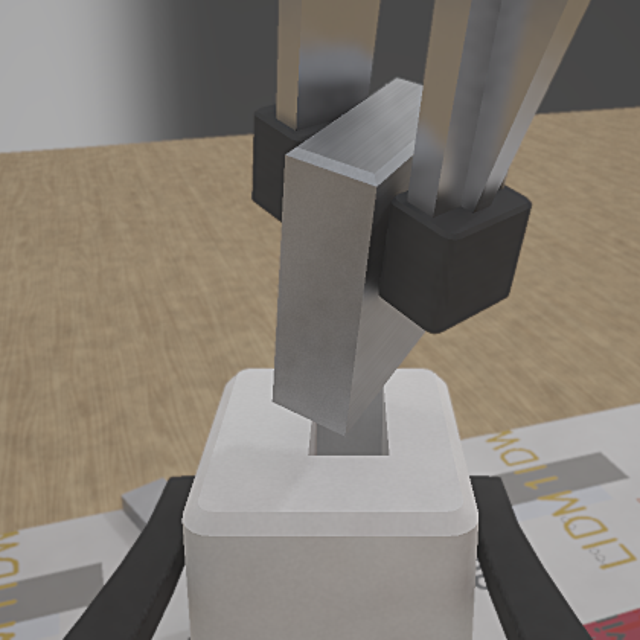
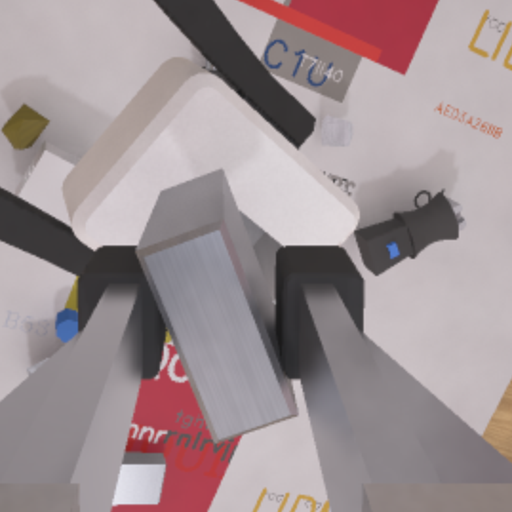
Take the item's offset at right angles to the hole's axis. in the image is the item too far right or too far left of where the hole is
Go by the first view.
too far right

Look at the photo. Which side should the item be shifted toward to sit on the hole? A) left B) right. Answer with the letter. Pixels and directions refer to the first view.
A

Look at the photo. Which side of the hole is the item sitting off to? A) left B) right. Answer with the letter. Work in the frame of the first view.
B

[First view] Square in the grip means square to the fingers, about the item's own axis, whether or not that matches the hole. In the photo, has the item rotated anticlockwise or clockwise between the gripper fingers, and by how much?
It has rotated 21° anticlockwise between the fingers.

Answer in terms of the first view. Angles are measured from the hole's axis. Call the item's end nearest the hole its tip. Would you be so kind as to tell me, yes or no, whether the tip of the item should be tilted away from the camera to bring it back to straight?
No

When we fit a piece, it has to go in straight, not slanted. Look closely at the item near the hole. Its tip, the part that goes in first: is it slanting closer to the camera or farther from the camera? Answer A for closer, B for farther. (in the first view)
B

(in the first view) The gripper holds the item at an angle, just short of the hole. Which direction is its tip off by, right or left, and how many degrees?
Left, 5 degrees

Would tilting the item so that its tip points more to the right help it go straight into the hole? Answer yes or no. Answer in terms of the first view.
yes

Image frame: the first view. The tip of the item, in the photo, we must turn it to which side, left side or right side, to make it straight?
right

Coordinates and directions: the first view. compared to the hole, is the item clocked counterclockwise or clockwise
clockwise

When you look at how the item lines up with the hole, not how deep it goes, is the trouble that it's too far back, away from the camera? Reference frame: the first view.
No

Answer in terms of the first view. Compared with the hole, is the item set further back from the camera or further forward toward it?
Further forward
